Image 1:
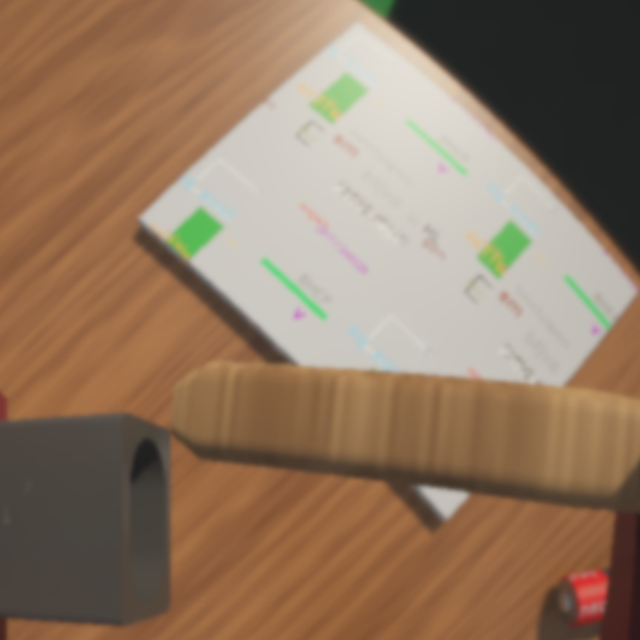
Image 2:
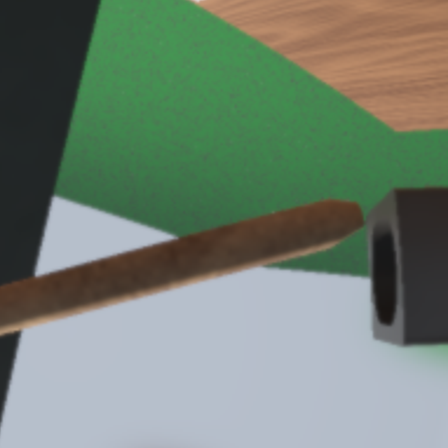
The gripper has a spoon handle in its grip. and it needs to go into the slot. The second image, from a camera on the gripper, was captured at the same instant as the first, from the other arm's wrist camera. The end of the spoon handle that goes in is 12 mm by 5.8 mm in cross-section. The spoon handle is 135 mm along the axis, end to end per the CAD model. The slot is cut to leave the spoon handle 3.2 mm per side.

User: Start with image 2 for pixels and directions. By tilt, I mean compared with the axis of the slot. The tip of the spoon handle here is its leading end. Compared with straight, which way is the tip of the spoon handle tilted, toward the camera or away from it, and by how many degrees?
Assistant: Away from the camera, 9°

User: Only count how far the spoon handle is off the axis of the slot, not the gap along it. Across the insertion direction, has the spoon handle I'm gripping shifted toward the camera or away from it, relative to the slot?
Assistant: It has shifted away from the camera.

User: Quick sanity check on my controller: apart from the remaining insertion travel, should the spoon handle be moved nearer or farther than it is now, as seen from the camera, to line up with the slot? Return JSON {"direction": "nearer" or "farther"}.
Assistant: {"direction": "nearer"}

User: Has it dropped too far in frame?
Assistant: No

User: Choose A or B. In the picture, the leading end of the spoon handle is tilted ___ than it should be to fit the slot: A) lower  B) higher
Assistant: B

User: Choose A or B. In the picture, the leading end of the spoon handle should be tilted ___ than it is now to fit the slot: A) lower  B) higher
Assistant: A
